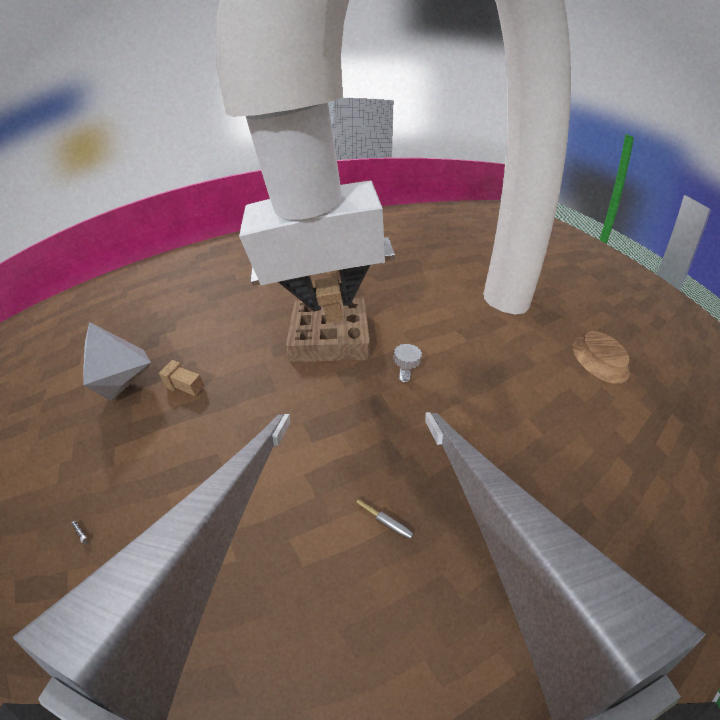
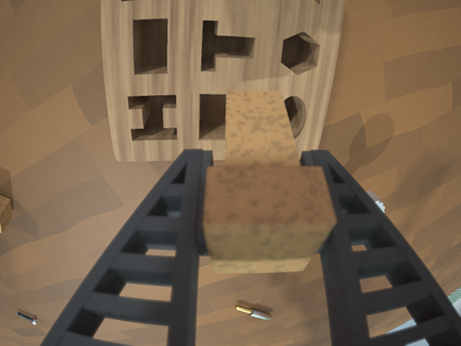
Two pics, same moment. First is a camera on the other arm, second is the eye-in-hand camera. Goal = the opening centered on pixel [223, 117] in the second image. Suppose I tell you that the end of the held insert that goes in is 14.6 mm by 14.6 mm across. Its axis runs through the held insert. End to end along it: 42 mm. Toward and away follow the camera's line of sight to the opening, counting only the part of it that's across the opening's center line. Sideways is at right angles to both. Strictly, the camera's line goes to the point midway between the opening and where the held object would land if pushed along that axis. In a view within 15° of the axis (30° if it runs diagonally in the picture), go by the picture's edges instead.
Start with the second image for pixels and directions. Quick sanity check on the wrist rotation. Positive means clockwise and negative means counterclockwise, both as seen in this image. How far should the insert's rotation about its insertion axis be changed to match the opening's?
4.8°
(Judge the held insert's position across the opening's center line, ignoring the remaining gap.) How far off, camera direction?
4.2 mm too close to the camera.
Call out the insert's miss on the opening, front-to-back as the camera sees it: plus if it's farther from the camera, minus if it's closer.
-4.2 mm
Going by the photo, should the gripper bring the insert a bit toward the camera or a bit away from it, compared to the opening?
A bit away from the camera, 4.2 mm.
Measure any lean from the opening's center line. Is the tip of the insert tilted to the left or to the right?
The tip is tilted to the right.
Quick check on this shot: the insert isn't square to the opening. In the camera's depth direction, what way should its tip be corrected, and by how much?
Away from the camera, 12.5°
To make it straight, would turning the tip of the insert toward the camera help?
No
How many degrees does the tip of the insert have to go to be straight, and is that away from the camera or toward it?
12.5°, away from the camera
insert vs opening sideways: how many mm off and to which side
8.8 mm, right
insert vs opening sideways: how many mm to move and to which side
8.8 mm, left
